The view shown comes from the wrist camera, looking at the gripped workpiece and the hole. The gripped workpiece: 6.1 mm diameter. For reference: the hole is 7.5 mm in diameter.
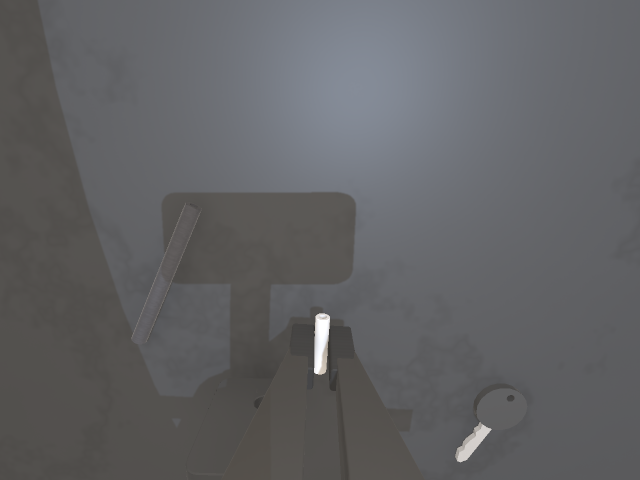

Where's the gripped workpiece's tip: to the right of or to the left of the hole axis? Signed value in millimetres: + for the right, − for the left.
24
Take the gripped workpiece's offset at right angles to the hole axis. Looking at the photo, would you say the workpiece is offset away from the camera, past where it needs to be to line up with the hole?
Yes
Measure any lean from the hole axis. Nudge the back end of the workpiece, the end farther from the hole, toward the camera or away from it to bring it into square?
Away from it
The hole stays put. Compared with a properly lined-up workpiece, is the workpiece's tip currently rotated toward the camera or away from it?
The tip is rotated 2° away from the camera.
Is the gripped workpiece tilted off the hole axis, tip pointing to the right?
No
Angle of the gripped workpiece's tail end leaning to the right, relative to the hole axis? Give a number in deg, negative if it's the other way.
2
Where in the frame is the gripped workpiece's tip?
(319, 369)
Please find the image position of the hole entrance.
(262, 402)
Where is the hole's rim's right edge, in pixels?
(271, 401)
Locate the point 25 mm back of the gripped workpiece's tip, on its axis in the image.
(322, 319)
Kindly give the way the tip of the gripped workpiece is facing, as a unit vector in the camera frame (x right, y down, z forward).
[-0.05, 0.96, 0.28]
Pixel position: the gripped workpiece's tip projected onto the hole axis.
(262, 381)
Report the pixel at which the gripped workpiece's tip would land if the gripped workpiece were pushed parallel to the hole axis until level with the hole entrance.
(318, 389)
